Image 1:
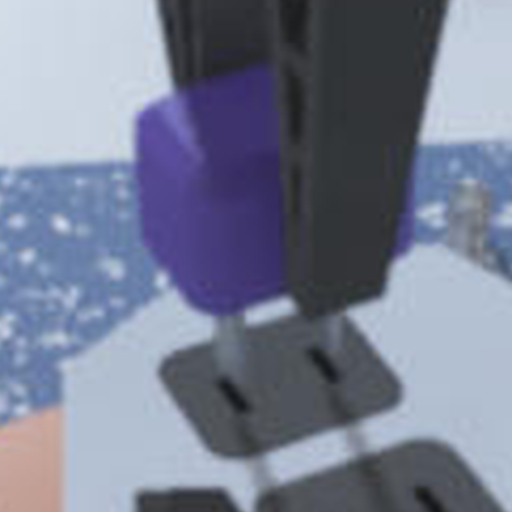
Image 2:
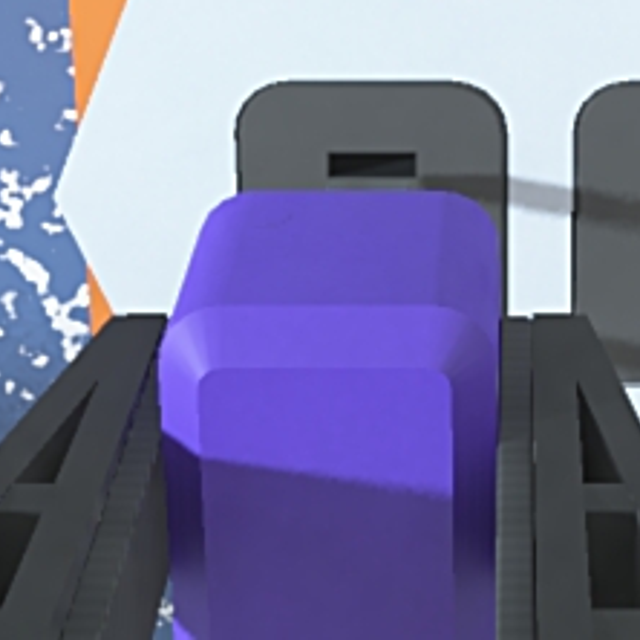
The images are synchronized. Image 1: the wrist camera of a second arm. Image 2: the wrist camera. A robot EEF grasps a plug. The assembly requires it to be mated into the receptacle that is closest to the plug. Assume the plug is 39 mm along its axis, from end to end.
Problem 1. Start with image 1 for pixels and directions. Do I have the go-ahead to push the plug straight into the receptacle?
Yes. It's lined up and straight, so guide it straight in.
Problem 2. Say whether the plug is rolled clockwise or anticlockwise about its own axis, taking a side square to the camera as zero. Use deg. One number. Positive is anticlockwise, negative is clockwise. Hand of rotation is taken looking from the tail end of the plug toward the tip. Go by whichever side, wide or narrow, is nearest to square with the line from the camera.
26
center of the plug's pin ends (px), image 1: (277, 357)
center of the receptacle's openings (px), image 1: (279, 380)
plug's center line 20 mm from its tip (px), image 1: (275, 232)
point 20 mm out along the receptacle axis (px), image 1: (276, 257)
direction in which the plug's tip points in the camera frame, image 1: [0.10, 0.81, 0.57]
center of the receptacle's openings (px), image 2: (373, 237)
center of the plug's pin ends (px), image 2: (370, 260)
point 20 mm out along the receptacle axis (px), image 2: (355, 359)
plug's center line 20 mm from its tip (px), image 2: (351, 388)
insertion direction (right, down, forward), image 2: [0.00, -0.30, 0.95]
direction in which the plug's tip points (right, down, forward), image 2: [0.00, -0.30, 0.95]
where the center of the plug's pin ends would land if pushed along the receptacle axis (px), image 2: (373, 239)
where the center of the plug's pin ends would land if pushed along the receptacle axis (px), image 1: (278, 380)
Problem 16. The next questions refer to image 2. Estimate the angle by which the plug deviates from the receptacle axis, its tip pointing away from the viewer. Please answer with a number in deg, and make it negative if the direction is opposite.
0
